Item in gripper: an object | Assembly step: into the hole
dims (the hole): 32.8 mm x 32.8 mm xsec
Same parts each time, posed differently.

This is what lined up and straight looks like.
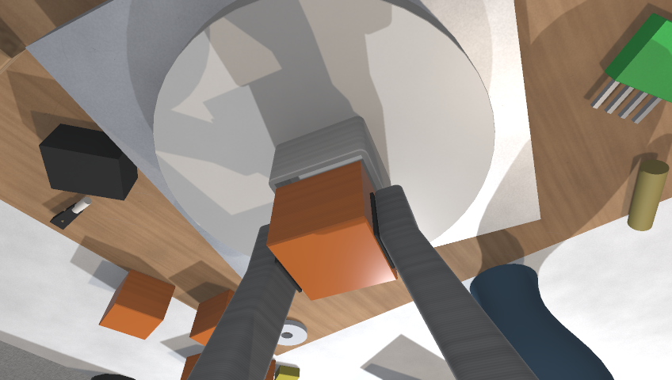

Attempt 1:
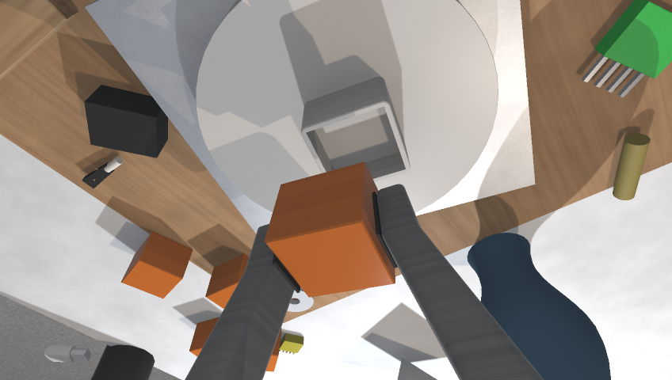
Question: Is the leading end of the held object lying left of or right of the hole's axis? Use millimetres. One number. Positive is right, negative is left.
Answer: -8.1

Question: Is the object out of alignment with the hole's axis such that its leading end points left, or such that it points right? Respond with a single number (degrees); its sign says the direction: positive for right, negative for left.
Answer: 5

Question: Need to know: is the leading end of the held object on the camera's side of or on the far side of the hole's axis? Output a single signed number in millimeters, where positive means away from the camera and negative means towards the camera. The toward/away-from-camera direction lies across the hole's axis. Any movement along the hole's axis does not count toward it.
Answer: 1.7

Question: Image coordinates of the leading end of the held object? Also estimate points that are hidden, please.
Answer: [339, 203]

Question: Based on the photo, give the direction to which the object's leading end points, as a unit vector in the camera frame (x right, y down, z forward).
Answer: [0.09, -0.67, 0.74]

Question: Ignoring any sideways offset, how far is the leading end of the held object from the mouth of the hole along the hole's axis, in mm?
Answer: 29.8 mm

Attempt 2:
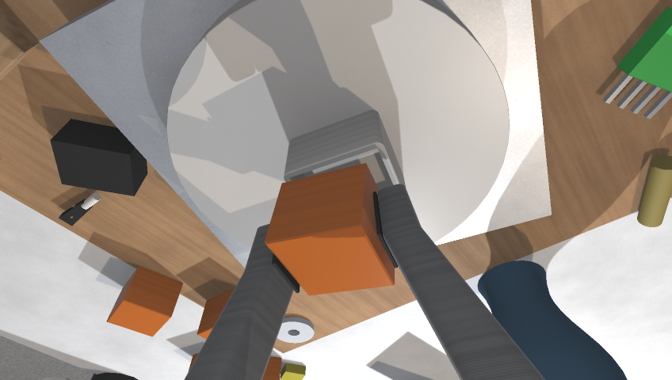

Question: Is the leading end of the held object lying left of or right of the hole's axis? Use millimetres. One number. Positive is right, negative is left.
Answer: -3.5

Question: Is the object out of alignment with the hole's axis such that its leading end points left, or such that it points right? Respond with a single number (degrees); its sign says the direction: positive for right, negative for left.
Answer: 7

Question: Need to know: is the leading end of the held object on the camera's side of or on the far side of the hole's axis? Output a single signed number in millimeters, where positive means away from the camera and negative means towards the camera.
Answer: 0.7

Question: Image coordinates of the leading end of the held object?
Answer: [340, 202]

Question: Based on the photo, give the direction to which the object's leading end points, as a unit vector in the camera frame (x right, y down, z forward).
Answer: [0.11, -0.70, 0.71]

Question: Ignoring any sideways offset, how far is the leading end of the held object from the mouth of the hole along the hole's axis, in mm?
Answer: 2.6 mm

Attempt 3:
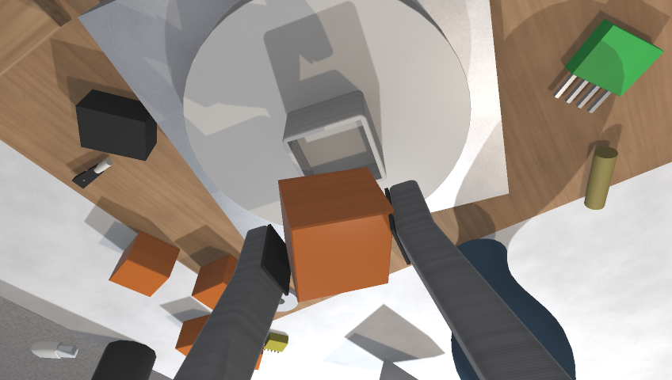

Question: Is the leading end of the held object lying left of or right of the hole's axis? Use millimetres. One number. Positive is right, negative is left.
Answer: -4.5

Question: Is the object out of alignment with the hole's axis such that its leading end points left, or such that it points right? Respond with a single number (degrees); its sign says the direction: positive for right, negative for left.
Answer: -14

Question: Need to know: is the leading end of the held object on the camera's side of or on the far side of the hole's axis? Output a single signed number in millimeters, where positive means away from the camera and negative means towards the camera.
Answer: -3.9

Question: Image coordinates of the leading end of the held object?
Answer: [324, 208]

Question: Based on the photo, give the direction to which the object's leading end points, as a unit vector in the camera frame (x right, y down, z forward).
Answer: [-0.25, -0.54, 0.81]

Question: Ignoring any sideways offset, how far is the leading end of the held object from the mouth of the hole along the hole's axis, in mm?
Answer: 34.9 mm

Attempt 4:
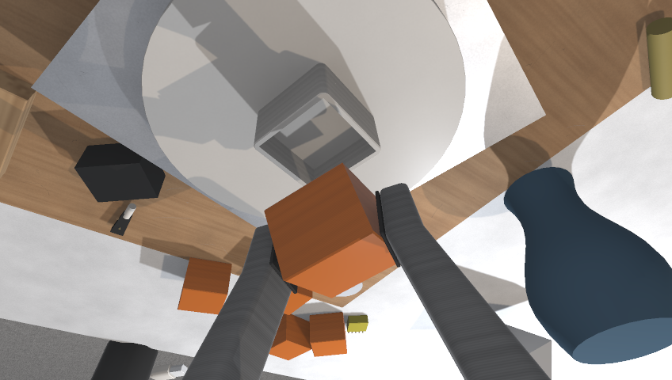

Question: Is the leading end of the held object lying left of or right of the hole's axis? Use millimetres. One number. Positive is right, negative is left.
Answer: 0.9

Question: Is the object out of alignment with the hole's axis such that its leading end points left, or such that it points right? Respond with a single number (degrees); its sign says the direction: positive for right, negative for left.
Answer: -15

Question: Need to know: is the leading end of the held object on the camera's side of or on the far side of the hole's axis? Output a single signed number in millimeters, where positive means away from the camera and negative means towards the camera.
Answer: 5.6

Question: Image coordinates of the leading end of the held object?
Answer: [324, 203]

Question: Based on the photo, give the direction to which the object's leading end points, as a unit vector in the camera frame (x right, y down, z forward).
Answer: [-0.32, -0.77, 0.55]

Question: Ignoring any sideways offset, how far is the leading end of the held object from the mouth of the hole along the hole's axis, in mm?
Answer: 24.1 mm

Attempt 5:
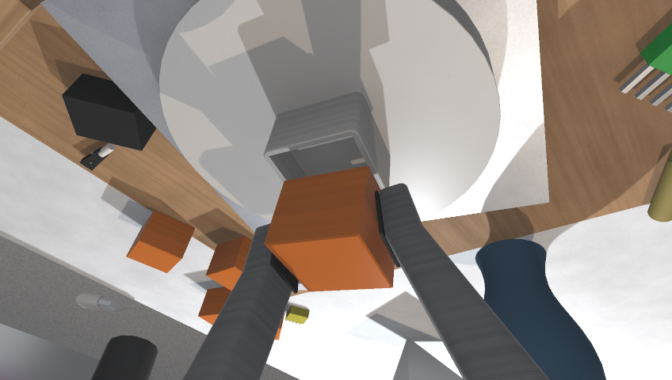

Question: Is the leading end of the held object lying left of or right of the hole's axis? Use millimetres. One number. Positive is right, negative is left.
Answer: 6.8

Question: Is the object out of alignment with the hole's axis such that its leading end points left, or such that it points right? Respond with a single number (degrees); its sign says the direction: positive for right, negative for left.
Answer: 2

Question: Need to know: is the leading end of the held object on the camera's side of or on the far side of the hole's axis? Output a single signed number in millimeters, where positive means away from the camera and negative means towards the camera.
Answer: 1.0

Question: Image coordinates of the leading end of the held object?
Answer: [342, 201]

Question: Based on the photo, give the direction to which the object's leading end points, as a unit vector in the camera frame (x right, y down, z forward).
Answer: [0.16, -0.75, 0.64]

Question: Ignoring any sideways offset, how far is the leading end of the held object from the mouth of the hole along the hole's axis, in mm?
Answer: 9.6 mm

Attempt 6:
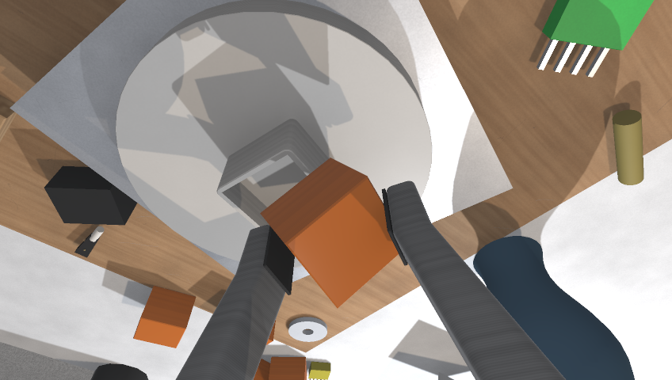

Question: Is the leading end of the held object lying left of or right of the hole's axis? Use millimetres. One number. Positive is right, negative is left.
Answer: 14.8

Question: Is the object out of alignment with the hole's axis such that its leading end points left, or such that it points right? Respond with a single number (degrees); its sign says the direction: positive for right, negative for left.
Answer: -23

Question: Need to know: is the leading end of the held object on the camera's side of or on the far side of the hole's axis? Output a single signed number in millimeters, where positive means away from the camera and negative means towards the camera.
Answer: -6.0

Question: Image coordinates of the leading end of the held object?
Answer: [317, 215]

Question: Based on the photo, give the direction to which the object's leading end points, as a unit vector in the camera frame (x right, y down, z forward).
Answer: [-0.43, -0.28, 0.86]

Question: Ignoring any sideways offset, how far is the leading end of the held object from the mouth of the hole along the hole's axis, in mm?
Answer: 12.4 mm

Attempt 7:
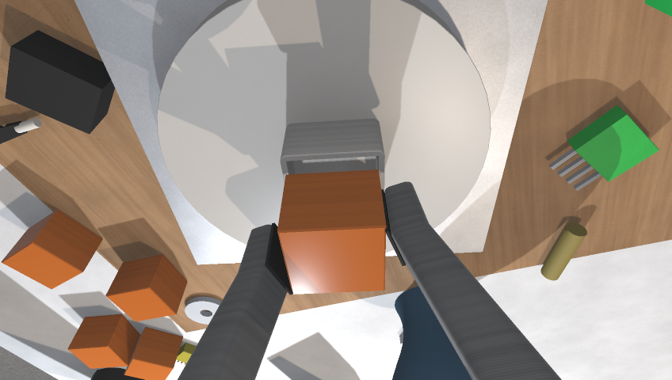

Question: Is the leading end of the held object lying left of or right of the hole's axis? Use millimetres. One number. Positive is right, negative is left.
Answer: -0.1

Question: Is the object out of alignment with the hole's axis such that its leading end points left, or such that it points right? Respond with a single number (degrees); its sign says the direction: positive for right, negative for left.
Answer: 0

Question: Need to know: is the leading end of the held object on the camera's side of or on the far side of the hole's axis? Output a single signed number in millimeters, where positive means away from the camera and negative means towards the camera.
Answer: -0.6

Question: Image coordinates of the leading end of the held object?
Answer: [335, 204]

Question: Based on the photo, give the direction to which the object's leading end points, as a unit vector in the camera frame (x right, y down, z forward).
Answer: [0.00, -0.65, 0.76]

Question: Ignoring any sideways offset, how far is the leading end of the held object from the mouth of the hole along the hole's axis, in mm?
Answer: 7.1 mm
